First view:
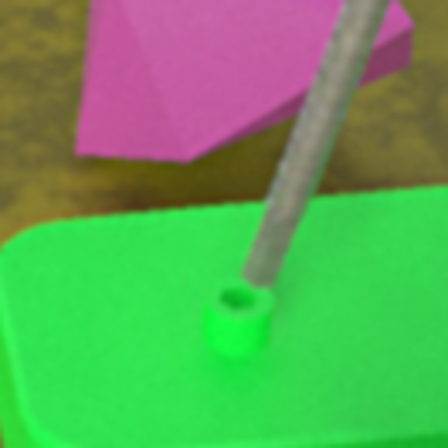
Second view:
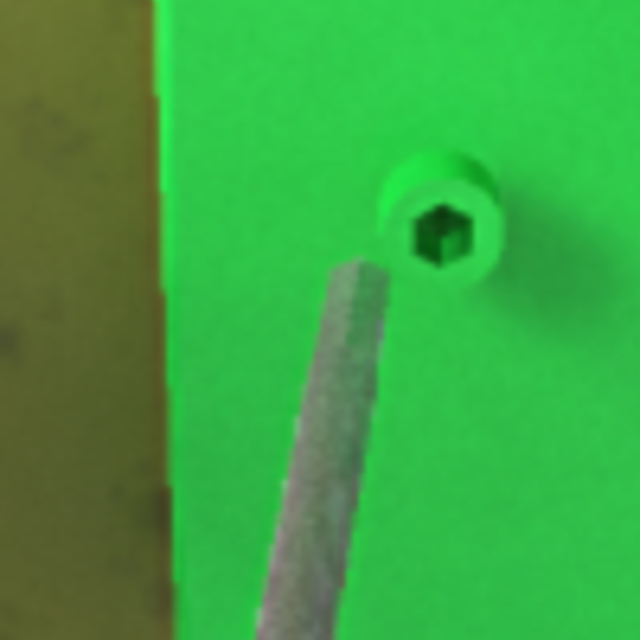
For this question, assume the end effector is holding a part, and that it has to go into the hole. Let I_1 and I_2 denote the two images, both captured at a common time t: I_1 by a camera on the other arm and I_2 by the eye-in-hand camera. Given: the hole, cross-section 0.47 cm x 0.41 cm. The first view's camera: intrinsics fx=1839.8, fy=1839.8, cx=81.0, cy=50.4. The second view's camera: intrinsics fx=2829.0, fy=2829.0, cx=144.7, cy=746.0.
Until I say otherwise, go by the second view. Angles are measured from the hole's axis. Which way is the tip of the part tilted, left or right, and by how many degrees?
Right, 7 degrees
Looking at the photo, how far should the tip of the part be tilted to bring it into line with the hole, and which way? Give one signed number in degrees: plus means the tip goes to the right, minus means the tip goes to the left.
-7°
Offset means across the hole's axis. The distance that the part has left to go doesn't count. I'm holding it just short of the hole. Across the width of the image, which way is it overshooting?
To the left.
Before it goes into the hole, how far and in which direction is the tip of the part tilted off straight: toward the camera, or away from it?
11° toward the camera
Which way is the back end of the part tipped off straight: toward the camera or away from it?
The back end is tipped away from the camera.
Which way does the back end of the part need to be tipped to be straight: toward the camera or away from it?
The back end needs to be tipped toward the camera.
